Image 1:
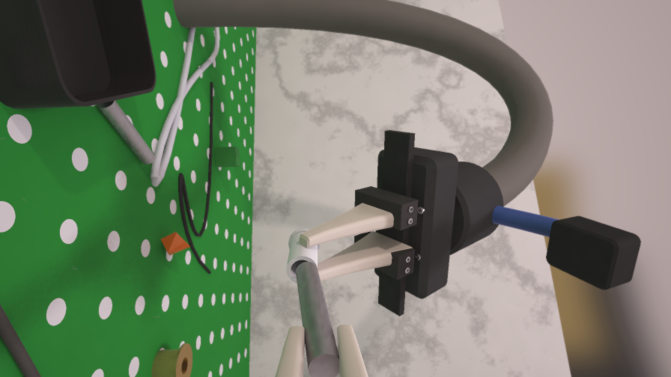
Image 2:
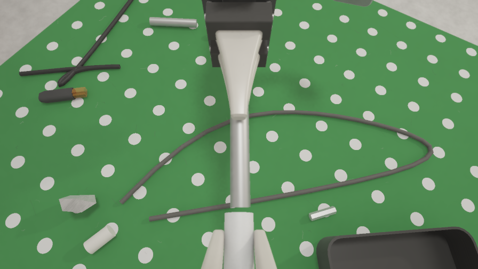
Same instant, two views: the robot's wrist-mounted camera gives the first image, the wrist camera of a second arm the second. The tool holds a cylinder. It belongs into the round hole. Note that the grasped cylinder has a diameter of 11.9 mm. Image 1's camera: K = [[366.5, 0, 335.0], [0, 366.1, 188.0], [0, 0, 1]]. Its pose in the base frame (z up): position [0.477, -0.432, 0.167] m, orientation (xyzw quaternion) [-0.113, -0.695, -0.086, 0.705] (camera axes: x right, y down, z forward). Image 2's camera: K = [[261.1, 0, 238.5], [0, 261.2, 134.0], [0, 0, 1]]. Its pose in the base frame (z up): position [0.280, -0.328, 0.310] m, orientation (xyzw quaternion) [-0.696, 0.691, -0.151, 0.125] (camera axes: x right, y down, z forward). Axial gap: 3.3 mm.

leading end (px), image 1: (306, 271)
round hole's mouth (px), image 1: (302, 270)
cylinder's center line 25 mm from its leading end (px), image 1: (311, 298)
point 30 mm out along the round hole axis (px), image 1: (299, 301)
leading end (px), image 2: (240, 207)
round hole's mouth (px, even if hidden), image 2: (238, 213)
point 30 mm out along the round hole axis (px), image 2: (238, 164)
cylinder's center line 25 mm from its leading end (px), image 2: (239, 164)
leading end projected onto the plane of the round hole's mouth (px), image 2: (240, 212)
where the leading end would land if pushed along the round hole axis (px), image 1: (307, 268)

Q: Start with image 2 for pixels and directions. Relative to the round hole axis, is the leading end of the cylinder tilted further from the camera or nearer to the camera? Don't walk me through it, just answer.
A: further

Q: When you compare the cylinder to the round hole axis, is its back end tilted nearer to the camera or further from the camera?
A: nearer

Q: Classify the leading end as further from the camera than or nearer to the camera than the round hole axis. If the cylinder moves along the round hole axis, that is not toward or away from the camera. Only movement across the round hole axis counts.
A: nearer
